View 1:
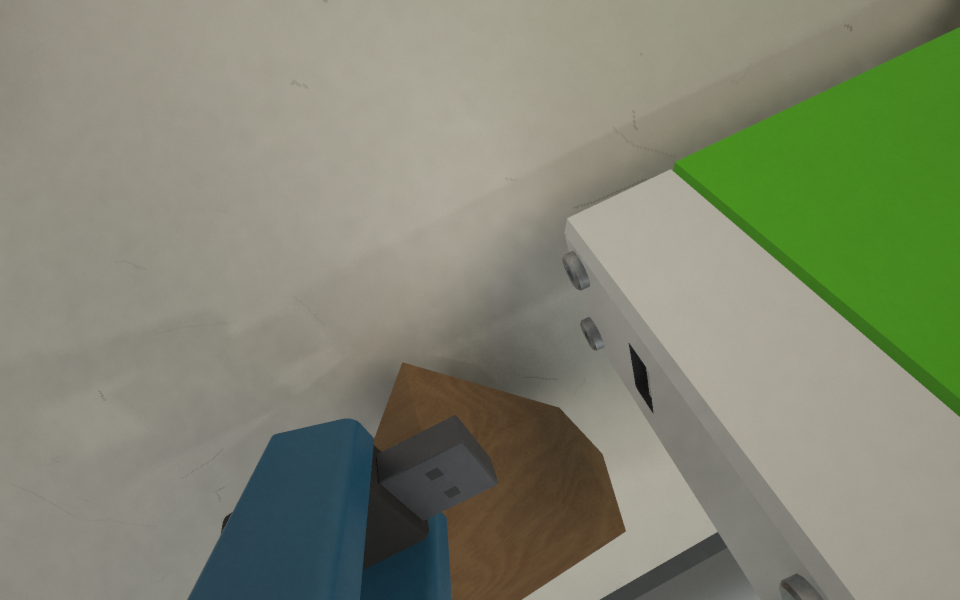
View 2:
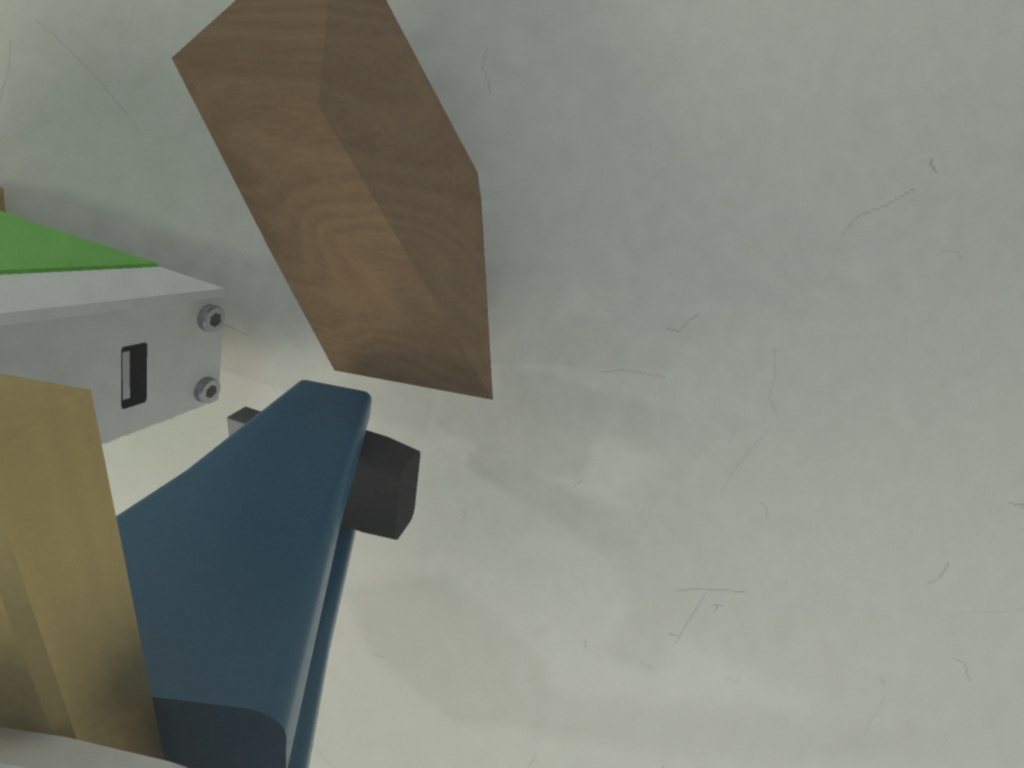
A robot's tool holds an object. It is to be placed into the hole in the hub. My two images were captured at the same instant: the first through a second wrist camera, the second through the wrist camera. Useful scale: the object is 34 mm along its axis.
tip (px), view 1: (478, 450)
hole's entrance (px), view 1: (641, 379)
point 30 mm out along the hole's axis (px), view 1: (447, 469)
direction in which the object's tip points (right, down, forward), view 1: [0.89, -0.46, -0.06]
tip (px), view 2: (238, 439)
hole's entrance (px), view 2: (134, 375)
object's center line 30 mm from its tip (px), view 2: (388, 489)
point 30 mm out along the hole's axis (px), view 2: (272, 427)
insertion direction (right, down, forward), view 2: [-0.94, -0.31, 0.14]
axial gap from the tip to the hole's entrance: 24.3 mm
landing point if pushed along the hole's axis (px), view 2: (127, 396)
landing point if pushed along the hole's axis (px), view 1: (644, 372)
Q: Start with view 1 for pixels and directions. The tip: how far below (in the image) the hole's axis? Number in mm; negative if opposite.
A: -0.6
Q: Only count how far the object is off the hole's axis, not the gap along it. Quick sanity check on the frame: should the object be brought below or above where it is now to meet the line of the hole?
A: Below
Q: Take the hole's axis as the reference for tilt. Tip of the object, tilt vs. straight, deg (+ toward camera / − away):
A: 2°
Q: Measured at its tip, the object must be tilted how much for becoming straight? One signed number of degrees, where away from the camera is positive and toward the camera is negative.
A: +2°
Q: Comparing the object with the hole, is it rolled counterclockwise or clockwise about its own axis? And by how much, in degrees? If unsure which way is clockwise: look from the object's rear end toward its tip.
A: counterclockwise, 8°
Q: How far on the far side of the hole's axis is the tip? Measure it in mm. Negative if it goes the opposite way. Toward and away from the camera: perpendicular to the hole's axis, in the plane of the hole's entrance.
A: -4.1
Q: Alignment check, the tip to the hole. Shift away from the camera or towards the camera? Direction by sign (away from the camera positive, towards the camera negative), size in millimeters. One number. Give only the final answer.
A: 4.1
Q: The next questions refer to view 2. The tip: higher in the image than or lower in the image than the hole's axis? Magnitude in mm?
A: lower, 4.0 mm
